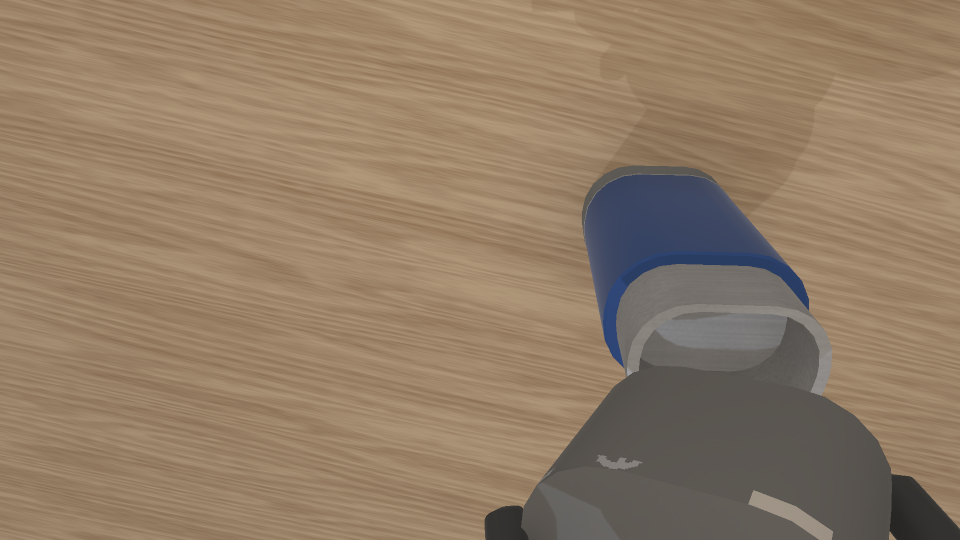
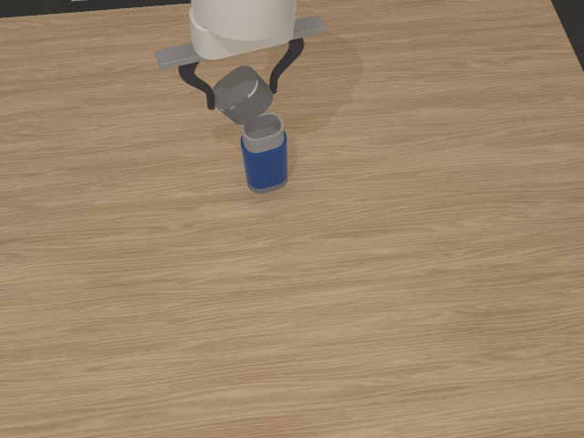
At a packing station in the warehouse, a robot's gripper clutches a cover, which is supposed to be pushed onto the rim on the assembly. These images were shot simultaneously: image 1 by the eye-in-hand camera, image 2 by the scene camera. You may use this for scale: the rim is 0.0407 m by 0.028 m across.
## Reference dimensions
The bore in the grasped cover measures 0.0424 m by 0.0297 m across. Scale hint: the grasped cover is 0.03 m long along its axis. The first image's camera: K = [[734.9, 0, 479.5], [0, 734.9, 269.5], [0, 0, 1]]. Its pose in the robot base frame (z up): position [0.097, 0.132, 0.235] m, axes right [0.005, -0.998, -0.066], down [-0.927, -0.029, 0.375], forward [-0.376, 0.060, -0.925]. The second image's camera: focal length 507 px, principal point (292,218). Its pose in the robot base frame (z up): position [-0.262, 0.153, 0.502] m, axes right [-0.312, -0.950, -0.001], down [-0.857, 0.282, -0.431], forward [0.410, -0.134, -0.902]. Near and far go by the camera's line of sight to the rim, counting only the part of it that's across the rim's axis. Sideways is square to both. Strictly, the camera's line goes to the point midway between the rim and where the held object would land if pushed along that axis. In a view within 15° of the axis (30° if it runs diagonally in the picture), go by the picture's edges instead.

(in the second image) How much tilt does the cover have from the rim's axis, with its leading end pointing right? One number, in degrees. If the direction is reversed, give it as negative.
+26

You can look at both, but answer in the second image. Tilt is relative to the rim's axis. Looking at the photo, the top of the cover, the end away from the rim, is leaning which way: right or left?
left

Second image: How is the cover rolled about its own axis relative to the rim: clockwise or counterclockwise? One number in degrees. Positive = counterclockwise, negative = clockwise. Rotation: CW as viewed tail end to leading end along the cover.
+5

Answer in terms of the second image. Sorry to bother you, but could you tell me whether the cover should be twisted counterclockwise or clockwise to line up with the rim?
Clockwise

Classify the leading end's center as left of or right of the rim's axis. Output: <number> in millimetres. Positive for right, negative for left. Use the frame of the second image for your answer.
-8.3

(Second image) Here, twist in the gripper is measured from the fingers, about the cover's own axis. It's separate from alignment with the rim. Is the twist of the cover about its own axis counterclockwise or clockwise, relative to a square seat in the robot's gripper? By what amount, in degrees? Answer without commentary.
1° clockwise

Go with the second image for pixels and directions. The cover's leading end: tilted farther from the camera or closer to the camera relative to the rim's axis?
farther

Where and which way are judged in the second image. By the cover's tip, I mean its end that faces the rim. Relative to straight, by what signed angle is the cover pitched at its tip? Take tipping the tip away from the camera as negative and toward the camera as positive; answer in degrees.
-6°
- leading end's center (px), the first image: (731,464)
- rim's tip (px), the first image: (728,367)
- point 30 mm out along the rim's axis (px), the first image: (772,457)
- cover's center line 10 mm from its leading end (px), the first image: (716,500)
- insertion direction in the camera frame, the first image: [0.07, -0.37, 0.92]
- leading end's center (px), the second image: (251,103)
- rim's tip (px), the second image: (262,126)
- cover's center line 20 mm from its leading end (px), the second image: (239,93)
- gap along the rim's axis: 35.1 mm
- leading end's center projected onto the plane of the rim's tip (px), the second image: (253,127)
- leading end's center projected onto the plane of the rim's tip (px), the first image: (688,358)
